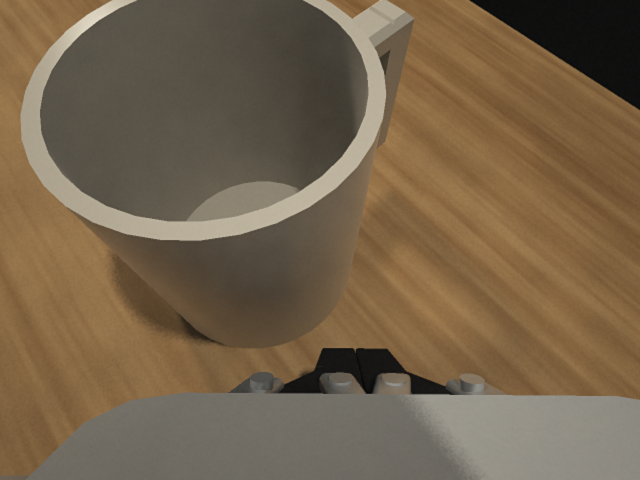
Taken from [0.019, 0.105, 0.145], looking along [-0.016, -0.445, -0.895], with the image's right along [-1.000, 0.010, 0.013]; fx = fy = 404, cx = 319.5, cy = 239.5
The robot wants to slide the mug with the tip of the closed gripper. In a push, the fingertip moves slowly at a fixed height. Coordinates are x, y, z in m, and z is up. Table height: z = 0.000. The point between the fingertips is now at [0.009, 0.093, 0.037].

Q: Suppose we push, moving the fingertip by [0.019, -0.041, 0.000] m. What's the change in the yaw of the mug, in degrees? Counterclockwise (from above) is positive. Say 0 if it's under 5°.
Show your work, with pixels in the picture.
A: The push goes from [354, 386] to [284, 241].
In the picture, it goes mostly up.
The center of mass is at [260, 194].
The push's line passes through the center of mass.
Pushing up, through the center of mass, slides it with almost no turn.
Answer: 0

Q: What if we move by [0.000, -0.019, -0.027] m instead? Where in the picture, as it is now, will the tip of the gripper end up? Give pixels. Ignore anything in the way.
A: [344, 337]

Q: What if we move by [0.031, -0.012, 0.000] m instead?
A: [236, 341]

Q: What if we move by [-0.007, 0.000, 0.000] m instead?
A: [380, 386]

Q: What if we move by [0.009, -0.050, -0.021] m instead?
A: [318, 245]
